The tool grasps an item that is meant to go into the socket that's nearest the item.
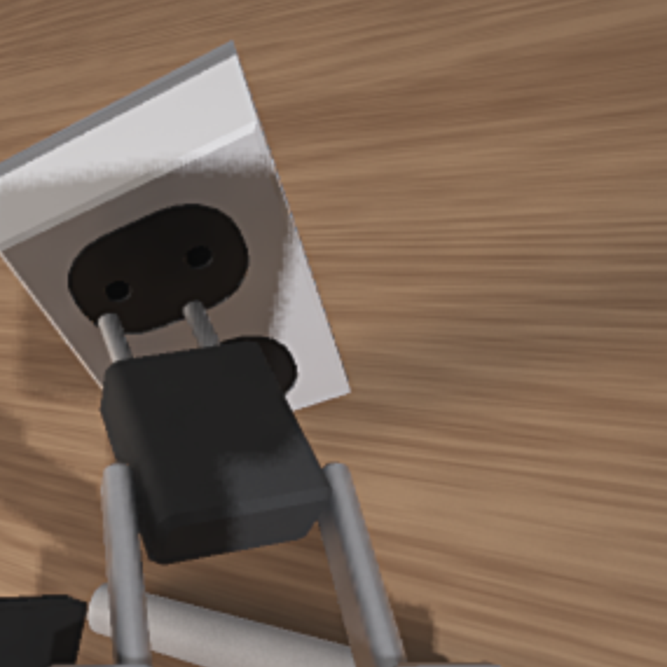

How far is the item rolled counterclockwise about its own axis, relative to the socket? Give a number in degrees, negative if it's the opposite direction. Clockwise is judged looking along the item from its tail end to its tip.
-30

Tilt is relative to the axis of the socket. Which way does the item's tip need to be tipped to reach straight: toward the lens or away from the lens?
Away from the lens, by 4°.

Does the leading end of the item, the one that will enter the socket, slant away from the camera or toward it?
toward

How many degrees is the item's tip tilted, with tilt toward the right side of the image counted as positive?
-11°

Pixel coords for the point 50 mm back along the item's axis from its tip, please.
[231, 508]

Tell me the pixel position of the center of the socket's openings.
[157, 275]

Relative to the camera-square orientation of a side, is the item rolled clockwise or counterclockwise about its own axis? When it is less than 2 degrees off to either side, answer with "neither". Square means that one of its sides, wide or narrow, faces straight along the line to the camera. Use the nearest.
clockwise

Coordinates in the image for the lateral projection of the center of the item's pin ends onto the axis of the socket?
[161, 302]

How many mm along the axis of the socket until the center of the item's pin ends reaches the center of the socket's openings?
8.5 mm

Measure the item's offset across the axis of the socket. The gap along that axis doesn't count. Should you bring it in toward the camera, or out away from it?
In toward the camera

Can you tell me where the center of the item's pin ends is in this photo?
[150, 313]
